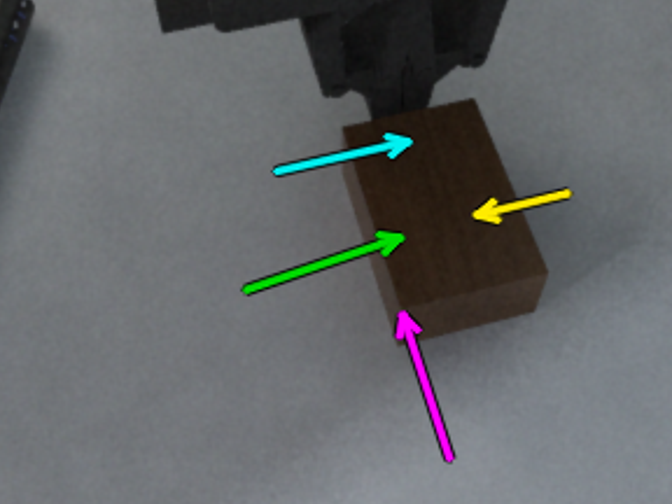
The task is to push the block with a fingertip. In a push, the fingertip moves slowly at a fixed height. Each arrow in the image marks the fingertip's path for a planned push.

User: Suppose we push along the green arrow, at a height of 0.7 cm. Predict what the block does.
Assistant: It slides along with almost no turn.

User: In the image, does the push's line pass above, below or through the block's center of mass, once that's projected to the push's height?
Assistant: Through it

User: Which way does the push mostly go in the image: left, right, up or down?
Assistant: right
